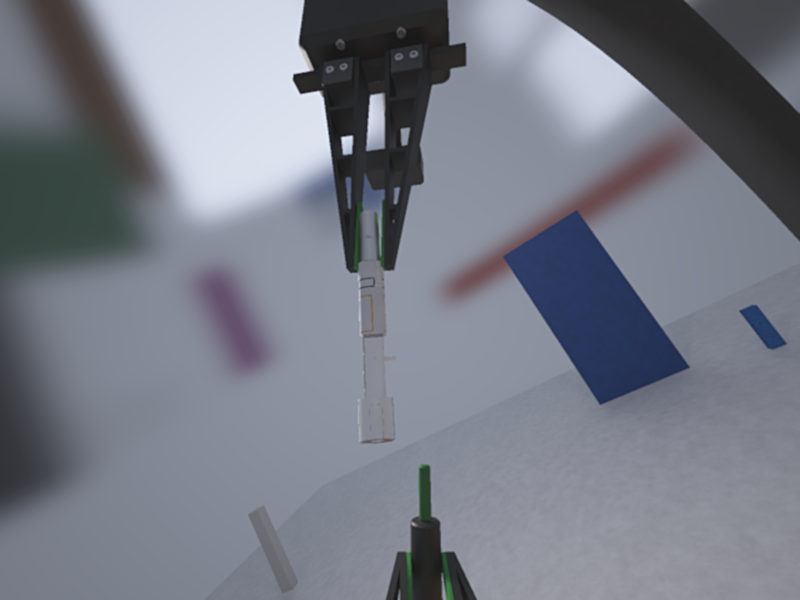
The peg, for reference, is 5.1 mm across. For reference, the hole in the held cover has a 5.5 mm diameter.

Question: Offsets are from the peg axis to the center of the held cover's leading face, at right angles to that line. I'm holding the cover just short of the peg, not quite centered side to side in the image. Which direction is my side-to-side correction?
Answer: Rightward.

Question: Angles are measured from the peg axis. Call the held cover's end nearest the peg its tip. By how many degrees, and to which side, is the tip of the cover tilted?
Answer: 3° to the right

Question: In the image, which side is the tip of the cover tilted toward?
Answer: Right

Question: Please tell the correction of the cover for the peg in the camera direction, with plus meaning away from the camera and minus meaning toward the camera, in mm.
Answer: +10.1 mm

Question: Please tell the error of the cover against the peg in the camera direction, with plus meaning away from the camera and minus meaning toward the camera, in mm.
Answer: -10.1 mm
